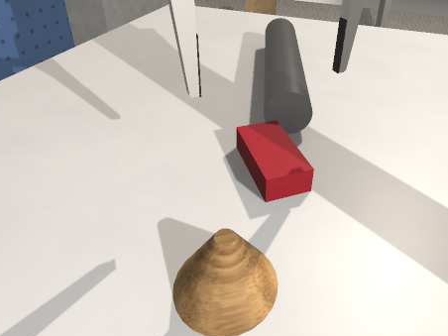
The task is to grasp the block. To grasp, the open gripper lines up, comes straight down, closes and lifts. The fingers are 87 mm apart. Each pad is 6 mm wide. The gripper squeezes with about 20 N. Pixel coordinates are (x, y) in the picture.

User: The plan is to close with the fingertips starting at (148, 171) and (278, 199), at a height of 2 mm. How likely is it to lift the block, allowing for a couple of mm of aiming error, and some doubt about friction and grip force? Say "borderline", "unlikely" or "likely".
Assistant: unlikely
